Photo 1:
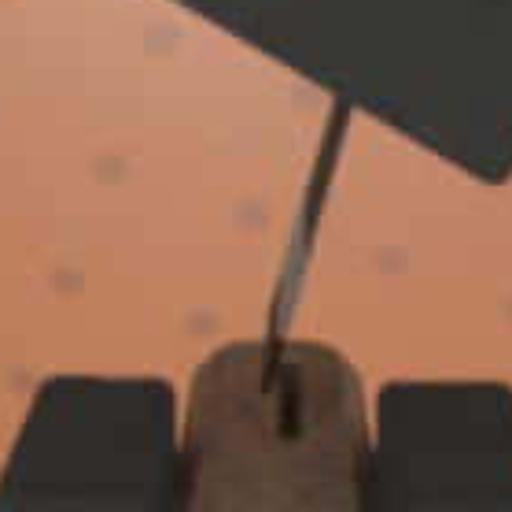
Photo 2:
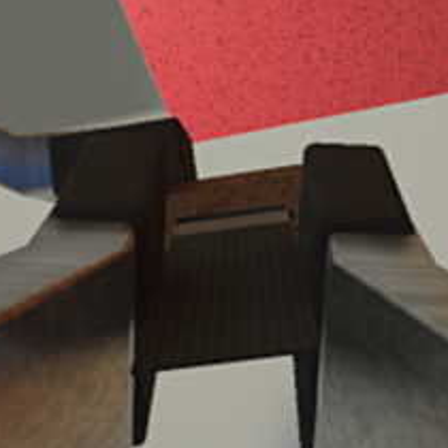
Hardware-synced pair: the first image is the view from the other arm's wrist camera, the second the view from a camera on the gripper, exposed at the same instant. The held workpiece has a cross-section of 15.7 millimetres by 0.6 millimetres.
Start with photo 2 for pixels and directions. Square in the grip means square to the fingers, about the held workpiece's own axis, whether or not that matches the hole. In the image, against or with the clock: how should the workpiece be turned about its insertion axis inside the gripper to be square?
with the clock
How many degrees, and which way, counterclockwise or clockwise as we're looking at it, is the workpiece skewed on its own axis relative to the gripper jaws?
10 degrees counterclockwise
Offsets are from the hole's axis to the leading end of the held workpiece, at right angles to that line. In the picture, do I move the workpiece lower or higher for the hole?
Move it lower in the picture.
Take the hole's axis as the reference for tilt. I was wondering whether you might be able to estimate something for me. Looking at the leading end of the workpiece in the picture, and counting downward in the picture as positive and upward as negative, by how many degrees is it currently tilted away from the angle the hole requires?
-15°
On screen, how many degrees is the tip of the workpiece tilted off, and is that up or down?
15°, up
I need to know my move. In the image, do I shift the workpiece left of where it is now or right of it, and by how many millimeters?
Right of it, 1.0 mm
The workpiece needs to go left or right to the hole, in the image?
Right
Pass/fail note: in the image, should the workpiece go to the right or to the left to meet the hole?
To the right
